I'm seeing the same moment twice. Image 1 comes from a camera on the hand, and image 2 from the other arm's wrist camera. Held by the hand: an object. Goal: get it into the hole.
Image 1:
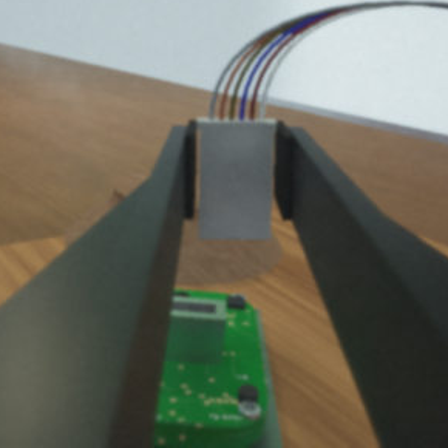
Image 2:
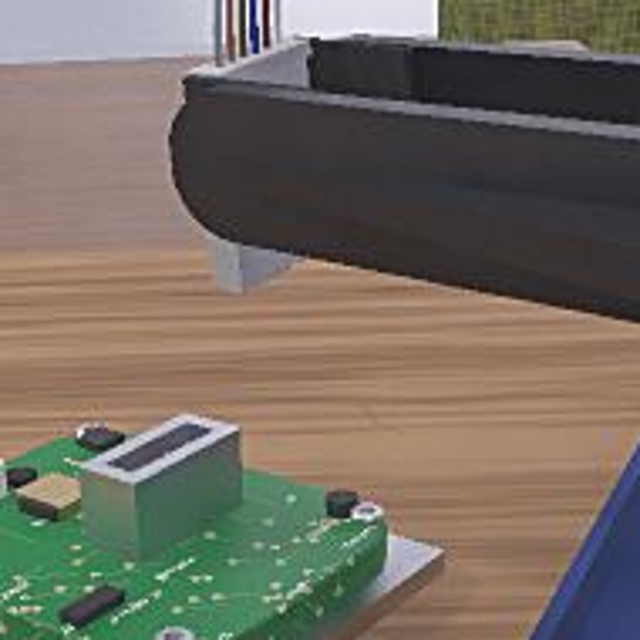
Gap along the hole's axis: 25.6 mm
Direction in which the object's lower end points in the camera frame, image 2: [0.08, 0.86, 0.51]
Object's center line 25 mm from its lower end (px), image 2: (252, 91)
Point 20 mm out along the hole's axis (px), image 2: (151, 316)

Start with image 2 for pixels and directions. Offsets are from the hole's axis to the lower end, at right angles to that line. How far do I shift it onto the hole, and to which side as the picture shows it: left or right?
16.7 mm to the left

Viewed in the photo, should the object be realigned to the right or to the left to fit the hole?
Left

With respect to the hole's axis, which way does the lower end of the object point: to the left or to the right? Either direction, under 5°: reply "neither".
neither

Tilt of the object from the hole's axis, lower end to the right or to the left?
Right
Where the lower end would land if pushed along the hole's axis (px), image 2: (273, 438)
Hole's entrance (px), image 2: (160, 446)

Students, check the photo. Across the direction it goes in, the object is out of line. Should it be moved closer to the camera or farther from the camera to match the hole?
Closer

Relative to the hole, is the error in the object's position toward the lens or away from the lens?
Away from the lens
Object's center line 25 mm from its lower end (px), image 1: (236, 139)
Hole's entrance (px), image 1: (182, 306)
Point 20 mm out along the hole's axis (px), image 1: (189, 236)

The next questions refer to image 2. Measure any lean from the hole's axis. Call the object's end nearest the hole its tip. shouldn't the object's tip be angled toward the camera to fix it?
yes

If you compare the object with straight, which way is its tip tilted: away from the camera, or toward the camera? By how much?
Away from the camera, 3 degrees
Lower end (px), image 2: (267, 270)
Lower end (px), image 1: (234, 236)
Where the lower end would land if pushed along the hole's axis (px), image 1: (224, 332)
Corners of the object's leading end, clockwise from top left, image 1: (198, 232), (268, 233), (270, 240), (198, 239)
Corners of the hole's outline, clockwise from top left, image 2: (103, 464), (186, 422), (215, 429), (132, 473)
